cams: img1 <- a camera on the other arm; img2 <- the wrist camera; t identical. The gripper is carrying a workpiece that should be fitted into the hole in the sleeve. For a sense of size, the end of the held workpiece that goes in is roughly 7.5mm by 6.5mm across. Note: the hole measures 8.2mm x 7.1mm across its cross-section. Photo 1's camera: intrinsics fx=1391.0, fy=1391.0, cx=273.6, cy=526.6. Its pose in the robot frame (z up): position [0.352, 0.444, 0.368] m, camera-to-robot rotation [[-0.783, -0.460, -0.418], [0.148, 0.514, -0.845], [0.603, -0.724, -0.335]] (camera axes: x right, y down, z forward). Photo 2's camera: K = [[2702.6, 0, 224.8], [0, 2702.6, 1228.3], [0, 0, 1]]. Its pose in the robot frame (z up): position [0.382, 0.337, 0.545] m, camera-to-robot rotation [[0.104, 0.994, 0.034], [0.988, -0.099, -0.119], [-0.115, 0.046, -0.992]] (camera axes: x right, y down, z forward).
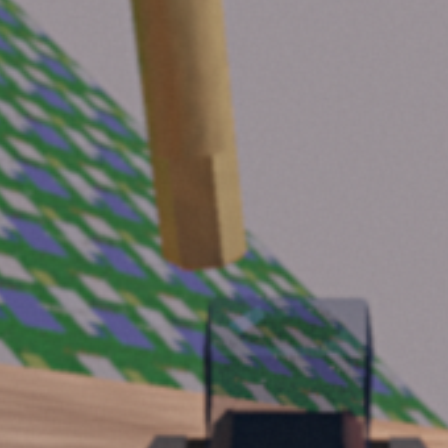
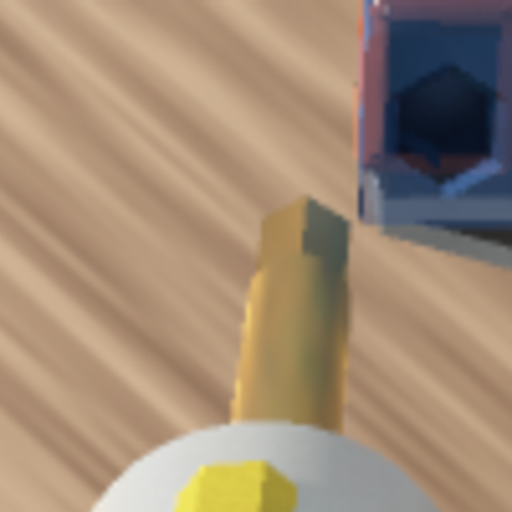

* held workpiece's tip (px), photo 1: (205, 259)
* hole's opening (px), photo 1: (288, 325)
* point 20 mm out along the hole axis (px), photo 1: (290, 80)
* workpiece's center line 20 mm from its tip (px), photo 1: (178, 24)
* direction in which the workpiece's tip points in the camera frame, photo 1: [0.08, 0.87, 0.48]
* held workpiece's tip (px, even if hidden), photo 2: (306, 241)
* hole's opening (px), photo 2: (445, 133)
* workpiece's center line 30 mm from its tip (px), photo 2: (285, 441)
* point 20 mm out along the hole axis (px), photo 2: (456, 230)
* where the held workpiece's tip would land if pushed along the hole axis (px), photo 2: (306, 232)
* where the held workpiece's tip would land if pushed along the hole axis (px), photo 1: (205, 280)
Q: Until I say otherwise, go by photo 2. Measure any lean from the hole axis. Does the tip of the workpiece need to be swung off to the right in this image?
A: No.
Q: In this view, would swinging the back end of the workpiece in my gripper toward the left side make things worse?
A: Yes
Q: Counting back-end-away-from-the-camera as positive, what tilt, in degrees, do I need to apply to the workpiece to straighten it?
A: -5 degrees
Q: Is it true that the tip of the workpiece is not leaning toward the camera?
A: No
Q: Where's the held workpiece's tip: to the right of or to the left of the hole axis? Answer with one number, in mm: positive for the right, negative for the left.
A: -11
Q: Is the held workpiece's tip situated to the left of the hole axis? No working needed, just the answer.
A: yes
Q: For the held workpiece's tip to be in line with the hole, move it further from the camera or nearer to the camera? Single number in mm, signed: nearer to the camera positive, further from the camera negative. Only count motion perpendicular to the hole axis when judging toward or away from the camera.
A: 7
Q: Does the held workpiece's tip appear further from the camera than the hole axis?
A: yes
